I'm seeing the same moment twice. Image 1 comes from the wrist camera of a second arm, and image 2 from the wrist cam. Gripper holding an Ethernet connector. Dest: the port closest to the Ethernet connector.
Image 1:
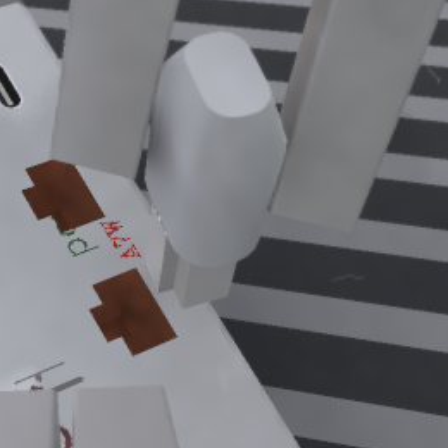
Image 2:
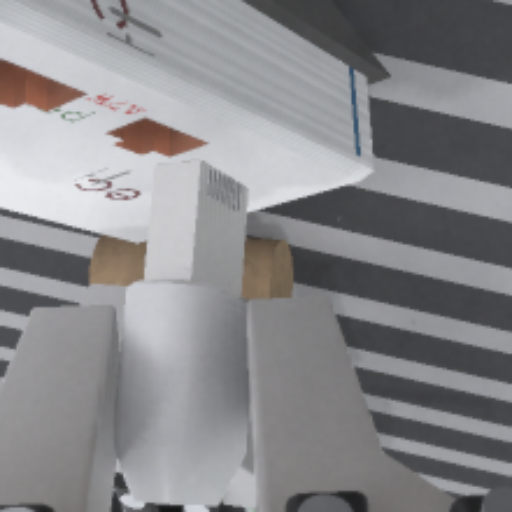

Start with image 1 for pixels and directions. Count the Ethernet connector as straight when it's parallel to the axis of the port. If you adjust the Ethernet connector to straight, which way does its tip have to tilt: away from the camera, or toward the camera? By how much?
Toward the camera, 2 degrees
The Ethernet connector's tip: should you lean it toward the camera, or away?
toward
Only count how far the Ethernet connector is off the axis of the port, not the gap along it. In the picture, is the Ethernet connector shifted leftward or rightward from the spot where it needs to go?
It's shifted rightward.
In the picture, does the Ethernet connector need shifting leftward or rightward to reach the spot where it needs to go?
It needs shifting leftward.
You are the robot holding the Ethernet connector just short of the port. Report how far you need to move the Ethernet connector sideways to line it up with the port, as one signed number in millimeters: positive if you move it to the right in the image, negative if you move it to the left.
-5.0 mm
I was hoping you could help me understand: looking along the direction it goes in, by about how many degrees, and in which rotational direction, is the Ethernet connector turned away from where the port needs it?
9° clockwise
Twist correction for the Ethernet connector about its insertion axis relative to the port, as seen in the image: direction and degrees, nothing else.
counterclockwise 9°
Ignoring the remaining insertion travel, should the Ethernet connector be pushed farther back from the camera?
No.
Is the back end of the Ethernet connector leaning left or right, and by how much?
Left, 6°
